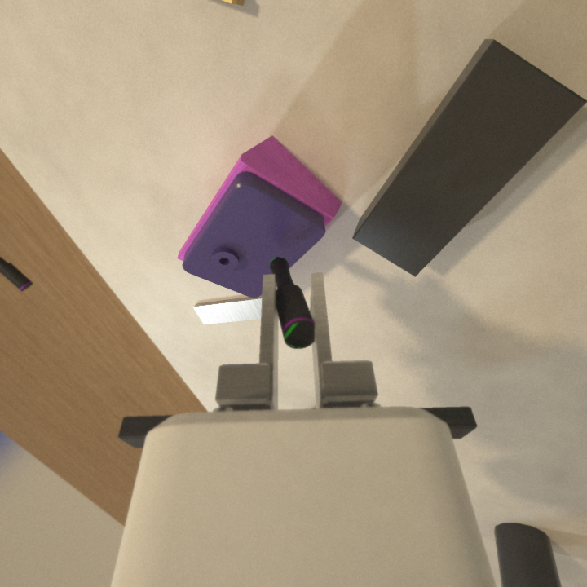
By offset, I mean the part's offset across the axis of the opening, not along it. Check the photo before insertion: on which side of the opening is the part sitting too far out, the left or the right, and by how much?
The right, 23.8 mm
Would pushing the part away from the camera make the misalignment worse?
No
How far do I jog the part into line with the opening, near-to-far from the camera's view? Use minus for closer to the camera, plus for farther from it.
+7.2 mm
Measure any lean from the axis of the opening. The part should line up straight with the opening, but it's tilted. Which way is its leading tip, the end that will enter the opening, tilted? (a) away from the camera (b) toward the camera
a
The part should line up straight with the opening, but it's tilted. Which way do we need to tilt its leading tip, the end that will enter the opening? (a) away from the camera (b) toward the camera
b
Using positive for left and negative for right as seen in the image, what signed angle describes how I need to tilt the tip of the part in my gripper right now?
-6°
